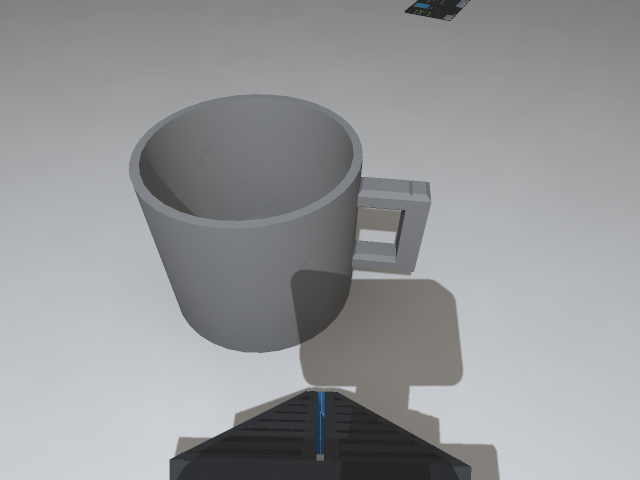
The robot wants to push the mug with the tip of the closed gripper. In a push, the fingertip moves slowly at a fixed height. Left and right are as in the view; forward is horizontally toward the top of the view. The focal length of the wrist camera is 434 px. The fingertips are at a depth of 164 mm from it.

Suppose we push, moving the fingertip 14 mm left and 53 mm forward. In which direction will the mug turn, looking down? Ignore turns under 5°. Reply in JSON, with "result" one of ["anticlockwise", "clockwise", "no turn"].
{"result": "no turn"}

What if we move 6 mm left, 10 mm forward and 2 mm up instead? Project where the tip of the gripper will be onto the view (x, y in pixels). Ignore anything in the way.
[305, 381]

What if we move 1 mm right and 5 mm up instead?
[323, 404]
